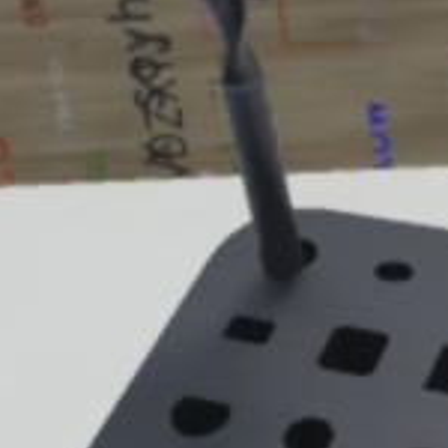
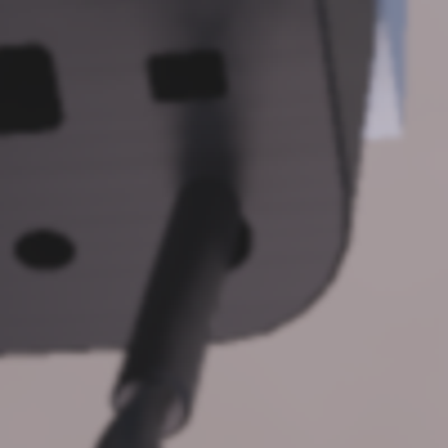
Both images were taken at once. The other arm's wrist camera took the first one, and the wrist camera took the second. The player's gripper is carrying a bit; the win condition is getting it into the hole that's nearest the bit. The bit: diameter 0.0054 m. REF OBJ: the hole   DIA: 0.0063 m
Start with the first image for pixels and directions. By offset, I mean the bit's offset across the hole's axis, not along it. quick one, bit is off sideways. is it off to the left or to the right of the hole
to the left

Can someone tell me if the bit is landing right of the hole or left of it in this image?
It's landing left of it.

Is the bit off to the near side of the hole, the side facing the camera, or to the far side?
near

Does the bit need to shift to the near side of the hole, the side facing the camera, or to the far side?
far

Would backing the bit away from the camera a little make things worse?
No
